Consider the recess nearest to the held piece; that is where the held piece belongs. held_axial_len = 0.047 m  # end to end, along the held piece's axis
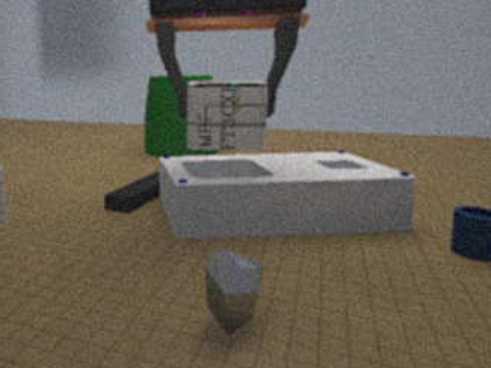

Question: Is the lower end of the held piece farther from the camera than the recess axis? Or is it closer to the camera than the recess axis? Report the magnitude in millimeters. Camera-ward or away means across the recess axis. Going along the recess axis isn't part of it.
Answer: Can't tell exactly from this view: probably between 9.0 mm closer and 13.0 mm farther. A closer look or another angle would help.
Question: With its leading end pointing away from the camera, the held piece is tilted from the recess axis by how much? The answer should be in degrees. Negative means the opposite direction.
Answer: 0
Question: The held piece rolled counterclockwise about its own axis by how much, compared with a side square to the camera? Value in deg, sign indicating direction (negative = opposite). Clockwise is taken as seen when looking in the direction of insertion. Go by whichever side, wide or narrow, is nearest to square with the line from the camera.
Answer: 3
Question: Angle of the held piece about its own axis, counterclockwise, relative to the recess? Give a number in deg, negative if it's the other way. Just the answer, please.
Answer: -13
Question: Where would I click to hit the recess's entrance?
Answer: x=224, y=168
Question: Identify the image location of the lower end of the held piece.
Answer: x=224, y=143
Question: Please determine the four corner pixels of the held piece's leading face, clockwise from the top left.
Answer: x=190, y=137, x=256, y=138, x=266, y=150, x=188, y=149
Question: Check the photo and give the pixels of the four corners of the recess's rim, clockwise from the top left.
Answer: x=178, y=160, x=250, y=158, x=278, y=176, x=193, y=179
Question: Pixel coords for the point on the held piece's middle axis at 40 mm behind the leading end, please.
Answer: x=225, y=91
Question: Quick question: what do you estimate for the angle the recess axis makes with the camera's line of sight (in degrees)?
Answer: 77 degrees
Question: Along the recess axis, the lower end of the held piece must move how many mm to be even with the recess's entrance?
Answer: 19.0 mm
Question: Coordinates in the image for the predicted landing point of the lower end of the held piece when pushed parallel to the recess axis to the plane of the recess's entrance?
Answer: x=224, y=167
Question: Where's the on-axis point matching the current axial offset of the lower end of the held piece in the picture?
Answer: x=224, y=143
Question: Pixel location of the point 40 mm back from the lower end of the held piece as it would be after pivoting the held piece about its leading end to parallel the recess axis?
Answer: x=225, y=91
